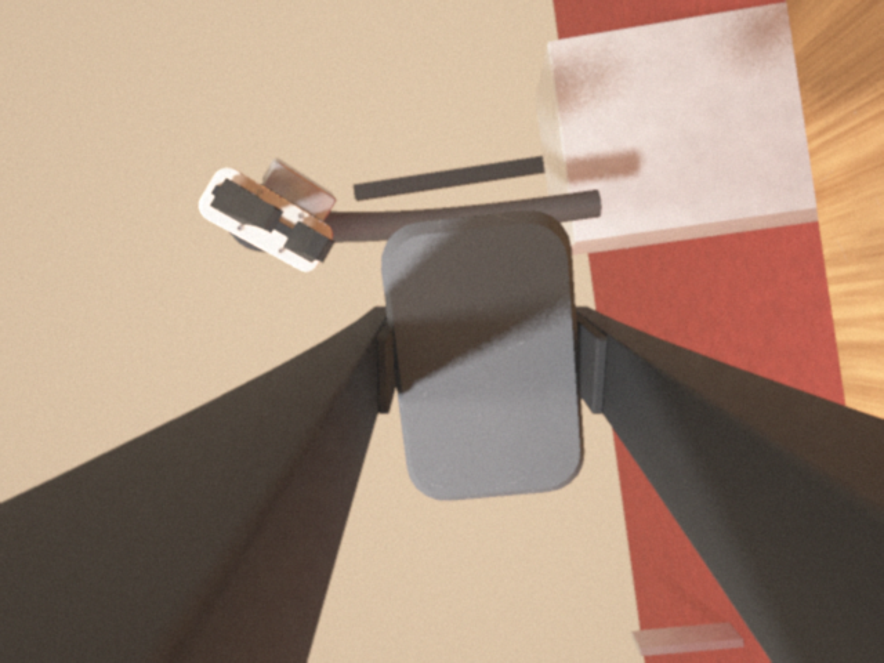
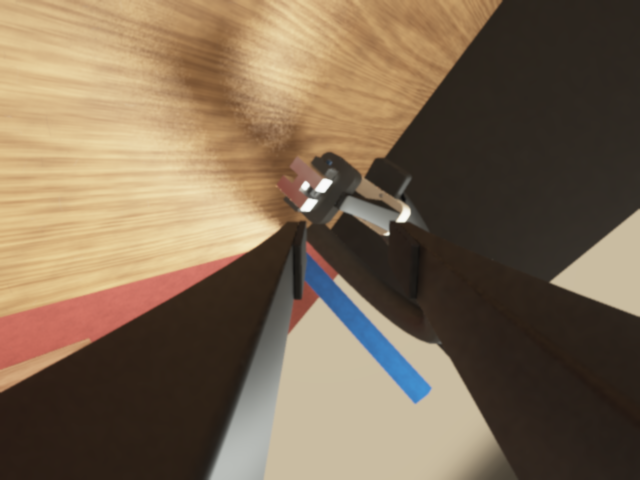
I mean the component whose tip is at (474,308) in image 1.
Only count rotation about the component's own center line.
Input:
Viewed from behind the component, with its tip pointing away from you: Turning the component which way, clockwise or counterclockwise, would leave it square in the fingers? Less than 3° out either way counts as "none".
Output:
Clockwise
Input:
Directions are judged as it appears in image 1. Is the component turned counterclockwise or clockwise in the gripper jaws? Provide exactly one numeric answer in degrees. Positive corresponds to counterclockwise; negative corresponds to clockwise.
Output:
6
